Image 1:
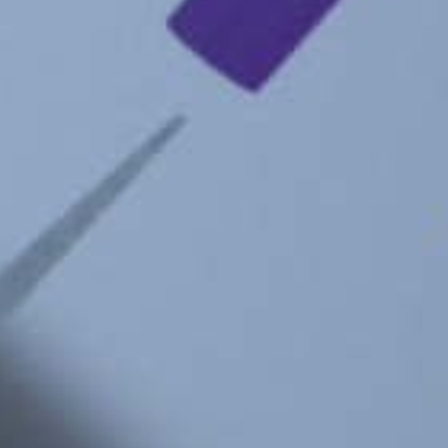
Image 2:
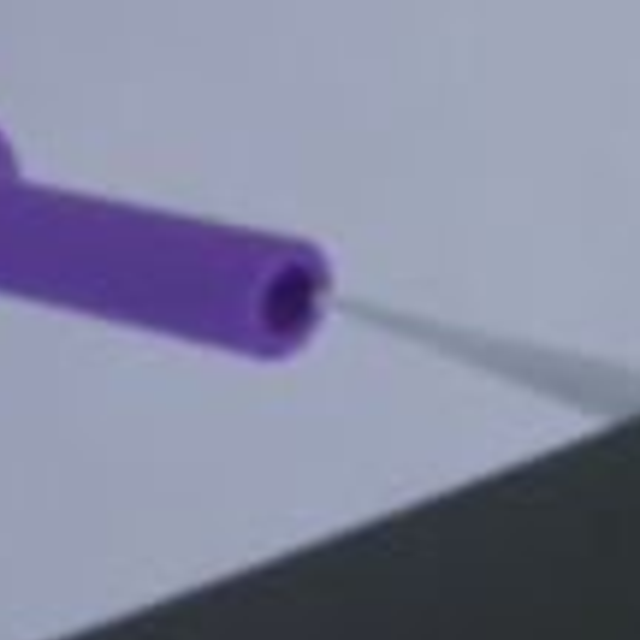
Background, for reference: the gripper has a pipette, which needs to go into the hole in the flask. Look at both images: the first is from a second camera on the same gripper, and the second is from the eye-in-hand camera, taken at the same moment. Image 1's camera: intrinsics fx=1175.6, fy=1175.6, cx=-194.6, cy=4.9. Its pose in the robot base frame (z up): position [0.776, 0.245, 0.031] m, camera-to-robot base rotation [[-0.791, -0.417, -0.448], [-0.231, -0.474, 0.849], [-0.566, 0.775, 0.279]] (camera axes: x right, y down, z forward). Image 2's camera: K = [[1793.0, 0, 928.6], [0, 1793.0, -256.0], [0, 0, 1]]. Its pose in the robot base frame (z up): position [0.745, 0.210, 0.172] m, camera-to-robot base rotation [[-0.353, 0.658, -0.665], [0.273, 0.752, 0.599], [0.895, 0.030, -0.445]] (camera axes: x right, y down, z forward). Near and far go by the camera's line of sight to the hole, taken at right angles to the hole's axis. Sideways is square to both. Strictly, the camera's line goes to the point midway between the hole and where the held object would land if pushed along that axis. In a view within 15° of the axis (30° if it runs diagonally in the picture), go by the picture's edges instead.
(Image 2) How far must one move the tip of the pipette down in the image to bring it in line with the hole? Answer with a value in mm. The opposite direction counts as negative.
0.8

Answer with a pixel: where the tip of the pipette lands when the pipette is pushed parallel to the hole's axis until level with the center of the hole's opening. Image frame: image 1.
(221, 71)

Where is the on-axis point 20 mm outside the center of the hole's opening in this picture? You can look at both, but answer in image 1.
(83, 203)

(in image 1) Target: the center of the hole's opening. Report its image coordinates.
(209, 58)

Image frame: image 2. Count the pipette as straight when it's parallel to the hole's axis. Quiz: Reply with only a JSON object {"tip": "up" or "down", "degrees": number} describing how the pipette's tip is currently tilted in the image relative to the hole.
{"tip": "up", "degrees": 4}

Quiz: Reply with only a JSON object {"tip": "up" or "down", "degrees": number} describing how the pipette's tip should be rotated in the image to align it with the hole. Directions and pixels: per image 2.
{"tip": "down", "degrees": 4}

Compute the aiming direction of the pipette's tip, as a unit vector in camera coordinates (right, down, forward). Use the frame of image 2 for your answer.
[-0.89, -0.10, 0.45]

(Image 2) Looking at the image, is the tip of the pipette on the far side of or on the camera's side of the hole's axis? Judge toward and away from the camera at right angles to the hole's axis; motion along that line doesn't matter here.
Camera's side

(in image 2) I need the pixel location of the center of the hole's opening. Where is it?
(289, 300)

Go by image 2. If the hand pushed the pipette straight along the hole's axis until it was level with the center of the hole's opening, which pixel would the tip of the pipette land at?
(269, 286)

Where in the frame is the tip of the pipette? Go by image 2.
(317, 297)

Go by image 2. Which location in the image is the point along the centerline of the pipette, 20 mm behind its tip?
(488, 352)

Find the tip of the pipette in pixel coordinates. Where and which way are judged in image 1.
(182, 116)

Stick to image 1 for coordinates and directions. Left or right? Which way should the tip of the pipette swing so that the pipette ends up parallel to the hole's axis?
Left

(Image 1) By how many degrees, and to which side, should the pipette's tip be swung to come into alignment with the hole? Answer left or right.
4 degrees, left
